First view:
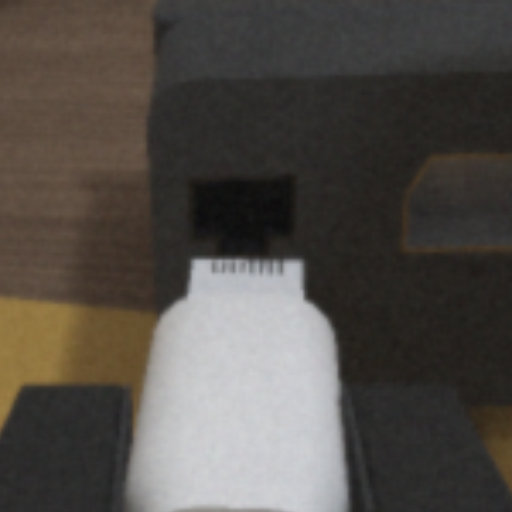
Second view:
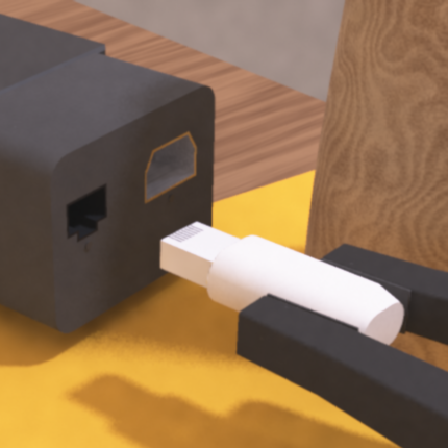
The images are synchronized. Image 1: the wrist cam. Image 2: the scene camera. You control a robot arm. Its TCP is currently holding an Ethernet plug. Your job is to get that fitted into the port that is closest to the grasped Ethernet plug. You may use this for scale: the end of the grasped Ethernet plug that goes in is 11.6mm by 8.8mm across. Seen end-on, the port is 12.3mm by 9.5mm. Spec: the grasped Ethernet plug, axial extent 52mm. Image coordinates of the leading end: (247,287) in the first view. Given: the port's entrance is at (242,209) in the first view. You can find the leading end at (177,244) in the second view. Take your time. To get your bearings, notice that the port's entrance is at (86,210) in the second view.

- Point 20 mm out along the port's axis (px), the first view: (244,270)

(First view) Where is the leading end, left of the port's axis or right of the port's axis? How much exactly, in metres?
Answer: 0.0002 m right
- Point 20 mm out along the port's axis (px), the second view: (156,237)

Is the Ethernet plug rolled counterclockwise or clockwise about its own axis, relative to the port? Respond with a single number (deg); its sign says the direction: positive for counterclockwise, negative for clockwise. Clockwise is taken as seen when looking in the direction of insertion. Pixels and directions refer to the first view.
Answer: -2

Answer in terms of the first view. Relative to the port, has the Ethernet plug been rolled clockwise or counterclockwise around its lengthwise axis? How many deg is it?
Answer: 2° clockwise
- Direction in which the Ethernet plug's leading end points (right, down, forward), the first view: [0.05, -0.52, 0.85]
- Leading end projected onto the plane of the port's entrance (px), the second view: (87,209)
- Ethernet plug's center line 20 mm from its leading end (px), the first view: (242,370)

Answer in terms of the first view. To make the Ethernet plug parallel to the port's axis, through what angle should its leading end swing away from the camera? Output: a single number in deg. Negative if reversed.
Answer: 0
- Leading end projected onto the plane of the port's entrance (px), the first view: (243,206)
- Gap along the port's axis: 0.0257 m

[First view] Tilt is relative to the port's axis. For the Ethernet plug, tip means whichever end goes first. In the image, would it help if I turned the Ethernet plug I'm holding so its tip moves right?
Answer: No

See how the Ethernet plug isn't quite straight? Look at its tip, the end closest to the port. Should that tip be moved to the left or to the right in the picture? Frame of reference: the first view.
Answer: Left
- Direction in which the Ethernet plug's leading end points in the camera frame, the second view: [-0.71, -0.34, 0.62]

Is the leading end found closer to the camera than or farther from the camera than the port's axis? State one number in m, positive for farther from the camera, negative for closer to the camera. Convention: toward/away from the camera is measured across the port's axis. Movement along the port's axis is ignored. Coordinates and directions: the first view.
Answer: -0.0003
